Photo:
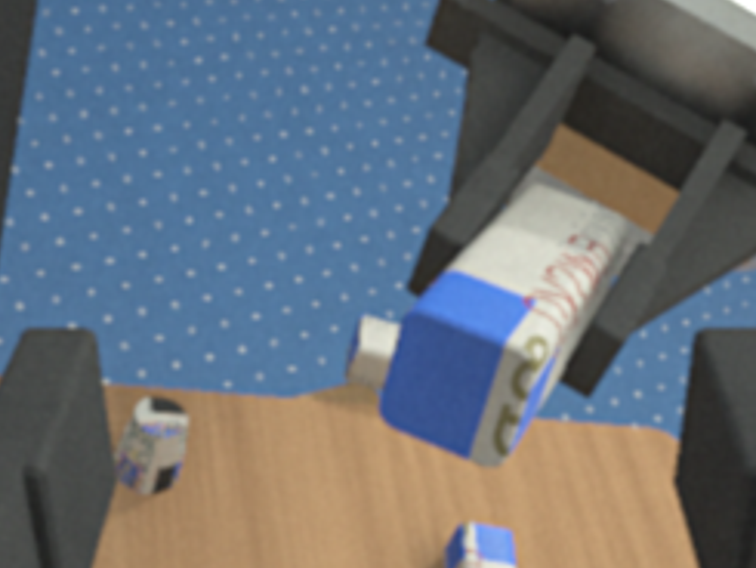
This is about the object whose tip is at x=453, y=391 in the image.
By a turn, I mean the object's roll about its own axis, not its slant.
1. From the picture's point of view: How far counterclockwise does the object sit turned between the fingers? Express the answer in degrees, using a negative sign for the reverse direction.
10
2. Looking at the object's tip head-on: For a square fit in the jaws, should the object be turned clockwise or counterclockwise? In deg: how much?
10° clockwise
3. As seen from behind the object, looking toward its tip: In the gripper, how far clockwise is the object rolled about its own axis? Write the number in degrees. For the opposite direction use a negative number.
10
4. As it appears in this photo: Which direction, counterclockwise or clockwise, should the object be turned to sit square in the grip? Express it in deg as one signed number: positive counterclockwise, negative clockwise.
-10
